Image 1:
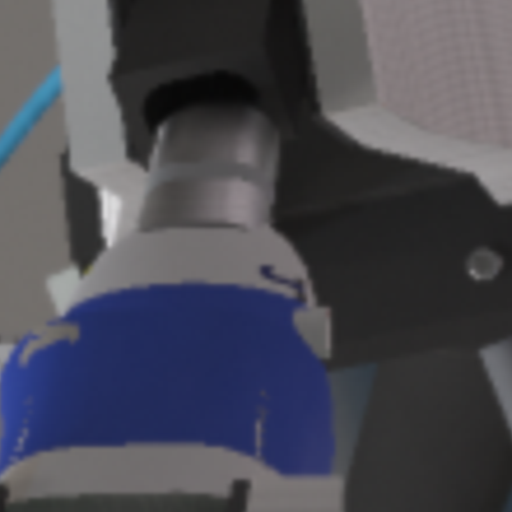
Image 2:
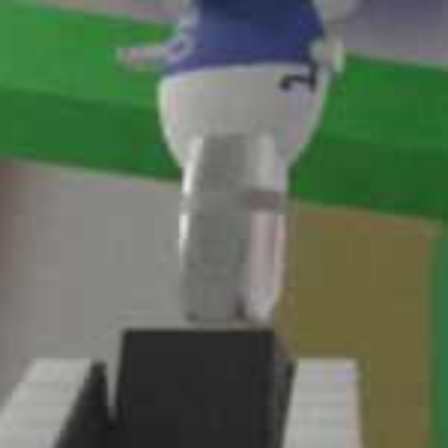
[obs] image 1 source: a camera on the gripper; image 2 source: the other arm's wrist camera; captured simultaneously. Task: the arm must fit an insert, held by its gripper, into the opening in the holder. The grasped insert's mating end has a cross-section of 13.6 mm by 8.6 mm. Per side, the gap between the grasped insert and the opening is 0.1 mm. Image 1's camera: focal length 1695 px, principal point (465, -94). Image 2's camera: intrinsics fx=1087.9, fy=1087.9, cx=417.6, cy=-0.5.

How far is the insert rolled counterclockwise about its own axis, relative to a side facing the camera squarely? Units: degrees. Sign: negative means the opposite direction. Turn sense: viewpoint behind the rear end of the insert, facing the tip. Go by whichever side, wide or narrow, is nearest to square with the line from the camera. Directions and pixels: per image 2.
-24
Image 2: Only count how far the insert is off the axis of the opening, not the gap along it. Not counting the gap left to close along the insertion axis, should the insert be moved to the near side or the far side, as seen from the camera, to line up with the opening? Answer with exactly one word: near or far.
far
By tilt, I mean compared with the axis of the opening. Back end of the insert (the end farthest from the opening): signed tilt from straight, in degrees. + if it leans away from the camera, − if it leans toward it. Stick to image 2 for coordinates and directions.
-3°
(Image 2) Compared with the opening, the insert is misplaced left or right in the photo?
Right
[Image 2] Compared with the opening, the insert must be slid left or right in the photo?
Left
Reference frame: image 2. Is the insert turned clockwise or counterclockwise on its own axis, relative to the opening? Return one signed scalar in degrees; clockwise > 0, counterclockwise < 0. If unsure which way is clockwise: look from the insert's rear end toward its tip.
14
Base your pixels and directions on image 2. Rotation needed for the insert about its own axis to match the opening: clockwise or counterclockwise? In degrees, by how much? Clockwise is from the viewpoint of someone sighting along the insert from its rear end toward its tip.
Counterclockwise, 14°
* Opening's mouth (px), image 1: (202, 108)
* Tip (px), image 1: (221, 123)
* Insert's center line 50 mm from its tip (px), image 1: (163, 463)
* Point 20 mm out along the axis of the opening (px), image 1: (176, 213)
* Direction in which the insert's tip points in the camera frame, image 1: [-0.03, -0.47, 0.88]
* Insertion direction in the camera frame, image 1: [-0.01, -0.43, 0.90]
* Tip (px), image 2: (224, 321)
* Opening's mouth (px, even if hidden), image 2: (207, 339)
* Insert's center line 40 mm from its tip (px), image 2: (247, 24)
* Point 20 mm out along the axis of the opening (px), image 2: (221, 183)
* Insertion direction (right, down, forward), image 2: [0.00, 0.88, -0.47]
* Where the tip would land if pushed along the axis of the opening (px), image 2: (223, 337)
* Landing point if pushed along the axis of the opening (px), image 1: (223, 114)
